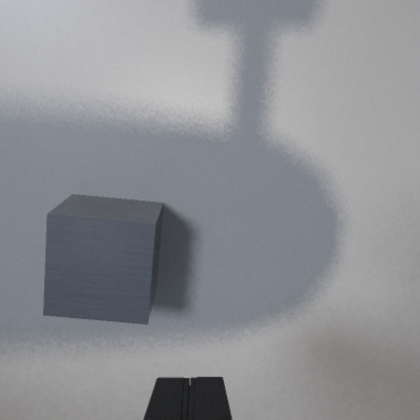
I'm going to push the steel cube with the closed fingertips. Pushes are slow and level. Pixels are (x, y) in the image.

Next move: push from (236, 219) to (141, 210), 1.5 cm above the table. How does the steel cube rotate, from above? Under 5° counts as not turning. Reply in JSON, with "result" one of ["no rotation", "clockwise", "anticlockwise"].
{"result": "anticlockwise"}
